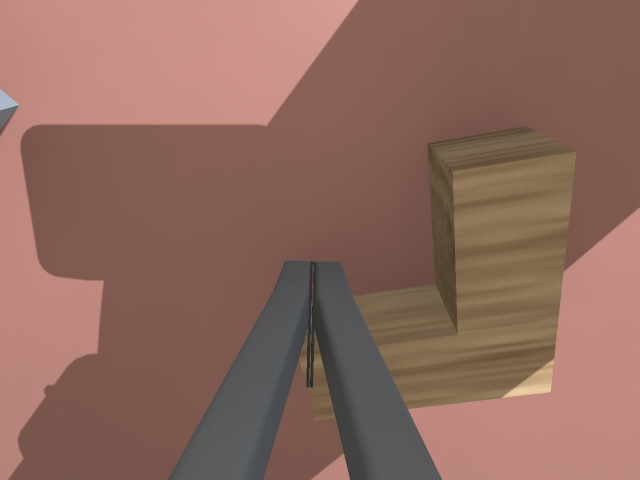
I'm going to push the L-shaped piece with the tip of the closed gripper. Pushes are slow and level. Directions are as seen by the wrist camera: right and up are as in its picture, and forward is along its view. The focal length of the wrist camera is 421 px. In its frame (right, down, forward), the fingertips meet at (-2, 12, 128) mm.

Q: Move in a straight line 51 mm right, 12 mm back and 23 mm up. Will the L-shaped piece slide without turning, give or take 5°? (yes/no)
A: no

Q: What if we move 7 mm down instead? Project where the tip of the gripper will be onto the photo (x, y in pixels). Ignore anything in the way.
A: (312, 304)

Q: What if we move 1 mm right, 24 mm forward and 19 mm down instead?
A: (316, 326)

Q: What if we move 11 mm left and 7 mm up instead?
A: (274, 257)
